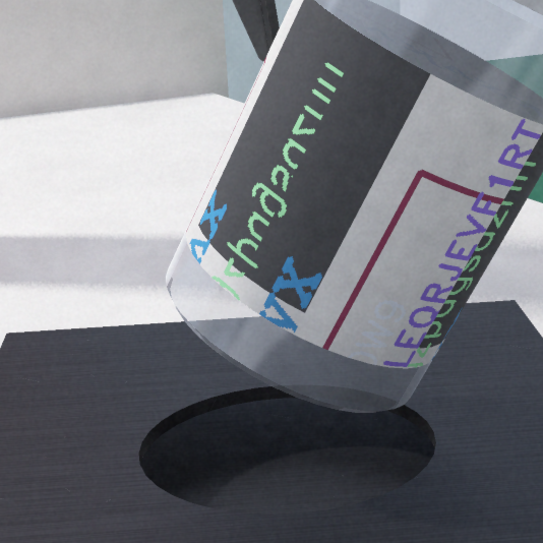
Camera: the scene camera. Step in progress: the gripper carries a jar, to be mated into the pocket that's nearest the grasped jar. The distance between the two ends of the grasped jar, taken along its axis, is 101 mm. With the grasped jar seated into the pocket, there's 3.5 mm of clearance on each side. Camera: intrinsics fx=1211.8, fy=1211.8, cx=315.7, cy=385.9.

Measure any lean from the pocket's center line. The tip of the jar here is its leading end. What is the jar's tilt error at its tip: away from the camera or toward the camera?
The tip is off by 4° away from the camera.
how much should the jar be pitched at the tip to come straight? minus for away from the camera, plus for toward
+4°
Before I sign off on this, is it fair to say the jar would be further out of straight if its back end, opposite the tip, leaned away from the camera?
No
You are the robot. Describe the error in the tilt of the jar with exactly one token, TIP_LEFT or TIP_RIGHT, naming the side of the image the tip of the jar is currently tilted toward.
TIP_LEFT
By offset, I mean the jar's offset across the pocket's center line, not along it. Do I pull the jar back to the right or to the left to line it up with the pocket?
left
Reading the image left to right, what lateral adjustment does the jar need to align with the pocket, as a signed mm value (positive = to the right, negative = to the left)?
-1.4 mm
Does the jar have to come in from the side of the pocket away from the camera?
Yes
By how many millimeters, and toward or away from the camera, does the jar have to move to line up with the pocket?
3.5 mm toward the camera.
